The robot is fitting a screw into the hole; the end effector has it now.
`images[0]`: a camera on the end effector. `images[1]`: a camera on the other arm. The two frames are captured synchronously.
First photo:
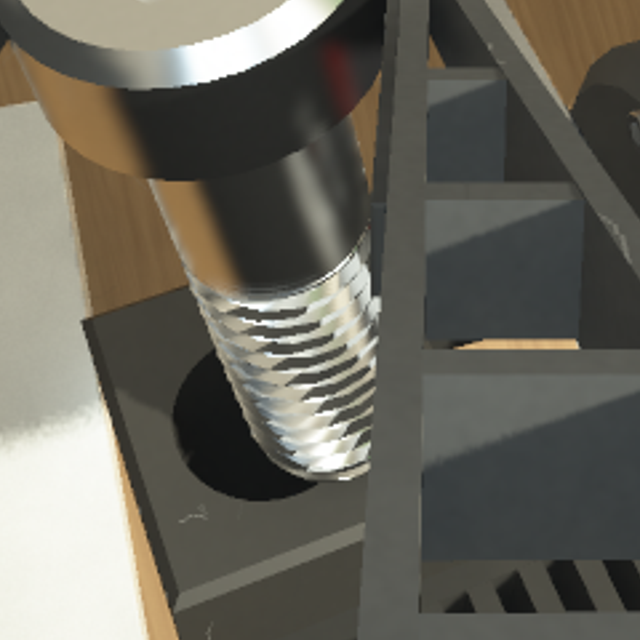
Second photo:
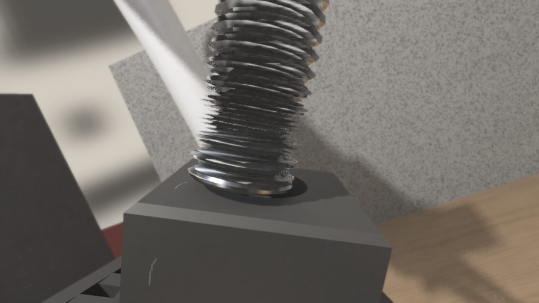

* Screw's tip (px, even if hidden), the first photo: [335, 406]
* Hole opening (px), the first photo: [267, 413]
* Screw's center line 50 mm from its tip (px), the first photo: [222, 62]
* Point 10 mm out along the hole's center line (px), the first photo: [258, 359]
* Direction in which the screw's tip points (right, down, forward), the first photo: [0.09, 0.64, 0.76]
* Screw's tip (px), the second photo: [240, 182]
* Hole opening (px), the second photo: [257, 179]
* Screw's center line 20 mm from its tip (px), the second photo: [264, 47]
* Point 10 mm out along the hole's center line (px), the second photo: [264, 121]
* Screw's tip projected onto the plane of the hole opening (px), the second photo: [240, 188]
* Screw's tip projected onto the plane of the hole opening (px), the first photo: [336, 412]
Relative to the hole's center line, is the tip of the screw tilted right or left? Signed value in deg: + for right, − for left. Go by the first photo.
7
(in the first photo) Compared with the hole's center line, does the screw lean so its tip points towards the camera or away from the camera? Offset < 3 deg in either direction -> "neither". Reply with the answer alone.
neither
